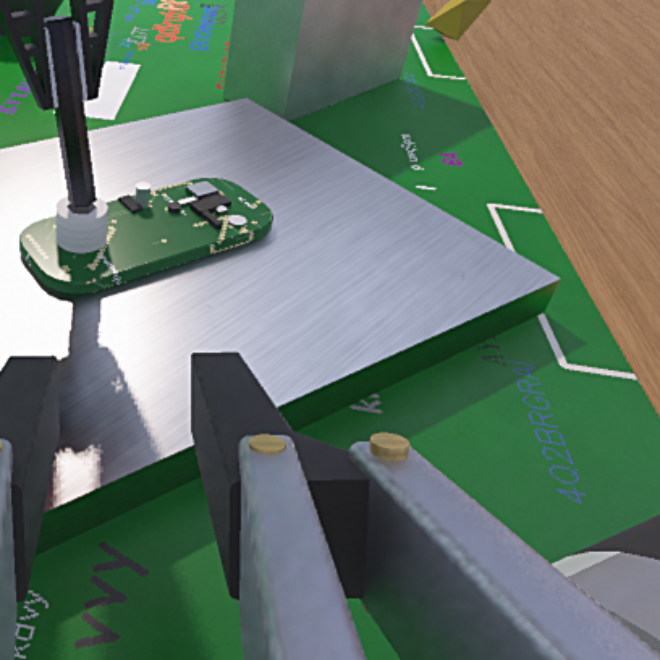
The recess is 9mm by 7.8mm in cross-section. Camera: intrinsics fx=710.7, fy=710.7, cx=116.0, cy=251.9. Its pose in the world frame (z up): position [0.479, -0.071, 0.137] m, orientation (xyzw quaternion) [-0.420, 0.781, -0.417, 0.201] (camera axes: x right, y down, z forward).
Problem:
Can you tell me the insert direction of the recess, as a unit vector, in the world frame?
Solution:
[0.00, 0.00, -1.00]
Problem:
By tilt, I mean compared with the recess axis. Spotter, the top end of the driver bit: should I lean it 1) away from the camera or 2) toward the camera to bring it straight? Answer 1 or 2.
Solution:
2
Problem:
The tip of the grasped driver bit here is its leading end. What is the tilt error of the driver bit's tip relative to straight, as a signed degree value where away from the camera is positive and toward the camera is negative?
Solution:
-8°
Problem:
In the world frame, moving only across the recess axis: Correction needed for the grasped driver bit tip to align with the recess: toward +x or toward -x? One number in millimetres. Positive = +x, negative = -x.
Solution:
-0.6
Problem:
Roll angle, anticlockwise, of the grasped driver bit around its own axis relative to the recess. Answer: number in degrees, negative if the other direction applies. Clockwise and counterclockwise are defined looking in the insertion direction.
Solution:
-4
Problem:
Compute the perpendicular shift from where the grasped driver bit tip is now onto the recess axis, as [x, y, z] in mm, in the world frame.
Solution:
[-0.6, 0.9, 0.0]
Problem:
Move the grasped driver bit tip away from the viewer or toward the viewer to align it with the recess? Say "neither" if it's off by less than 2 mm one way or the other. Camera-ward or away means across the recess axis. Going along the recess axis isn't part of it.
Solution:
neither
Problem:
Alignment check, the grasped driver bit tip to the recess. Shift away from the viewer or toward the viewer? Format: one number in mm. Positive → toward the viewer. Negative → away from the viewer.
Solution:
+1.0
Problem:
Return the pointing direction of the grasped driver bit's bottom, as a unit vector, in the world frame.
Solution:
[-0.19, -0.04, -0.98]
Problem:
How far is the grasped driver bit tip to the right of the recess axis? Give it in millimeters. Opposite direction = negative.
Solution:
+0.4
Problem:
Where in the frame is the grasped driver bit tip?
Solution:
[82, 202]
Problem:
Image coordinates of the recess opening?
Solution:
[81, 207]
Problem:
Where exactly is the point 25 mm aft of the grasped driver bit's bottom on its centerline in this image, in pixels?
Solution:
[71, 120]
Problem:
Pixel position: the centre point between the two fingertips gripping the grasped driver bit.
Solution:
[68, 102]
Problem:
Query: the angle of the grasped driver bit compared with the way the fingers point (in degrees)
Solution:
2 degrees
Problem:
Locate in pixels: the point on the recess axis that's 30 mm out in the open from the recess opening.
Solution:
[82, 111]
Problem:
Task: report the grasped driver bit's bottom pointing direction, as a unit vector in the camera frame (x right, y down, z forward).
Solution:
[0.11, 0.89, 0.45]
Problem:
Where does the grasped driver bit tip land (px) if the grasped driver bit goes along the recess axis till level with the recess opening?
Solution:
[82, 205]
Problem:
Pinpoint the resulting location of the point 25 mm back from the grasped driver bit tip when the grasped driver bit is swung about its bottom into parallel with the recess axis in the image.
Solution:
[83, 124]
